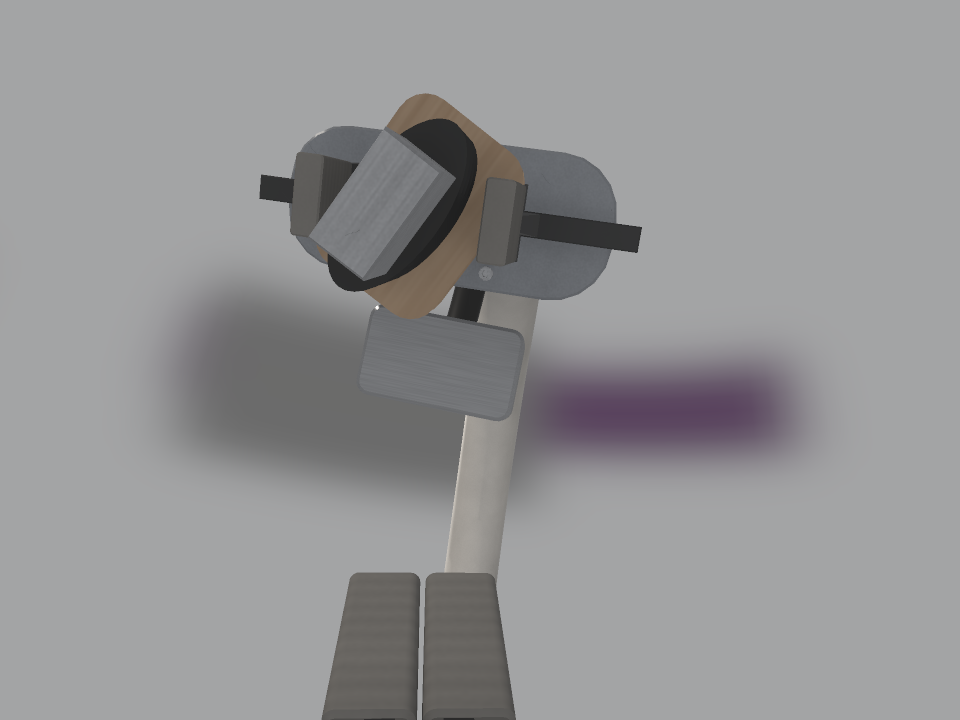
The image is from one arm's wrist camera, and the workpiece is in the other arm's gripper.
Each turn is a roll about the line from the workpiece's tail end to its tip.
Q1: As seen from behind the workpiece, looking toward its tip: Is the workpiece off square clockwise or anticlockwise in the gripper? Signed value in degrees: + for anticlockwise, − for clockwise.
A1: 30
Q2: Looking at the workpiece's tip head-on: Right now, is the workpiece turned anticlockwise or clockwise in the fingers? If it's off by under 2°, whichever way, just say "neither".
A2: Clockwise
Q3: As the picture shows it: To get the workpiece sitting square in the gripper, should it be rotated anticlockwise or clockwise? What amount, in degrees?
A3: Anticlockwise, 30°
